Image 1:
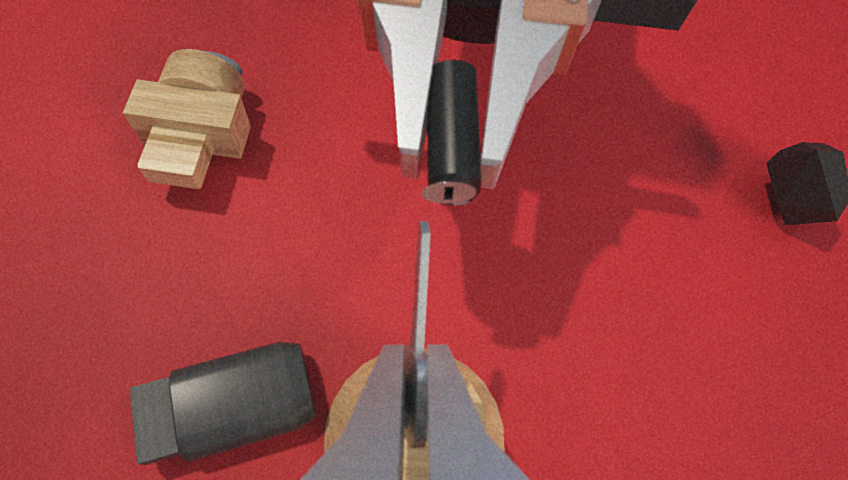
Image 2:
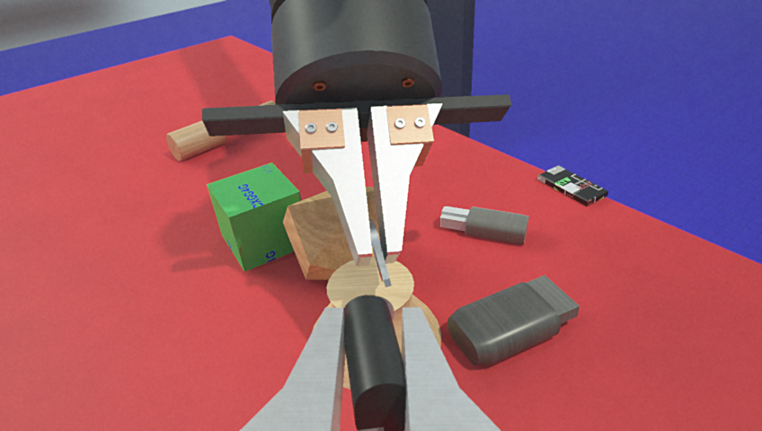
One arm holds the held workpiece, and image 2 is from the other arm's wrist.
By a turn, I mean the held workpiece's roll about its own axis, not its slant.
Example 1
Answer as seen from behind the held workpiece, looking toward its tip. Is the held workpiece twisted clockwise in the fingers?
Yes
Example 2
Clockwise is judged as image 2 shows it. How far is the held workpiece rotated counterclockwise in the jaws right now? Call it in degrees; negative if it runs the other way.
11.3
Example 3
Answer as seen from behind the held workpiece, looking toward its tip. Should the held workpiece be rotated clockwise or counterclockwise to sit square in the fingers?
Counterclockwise
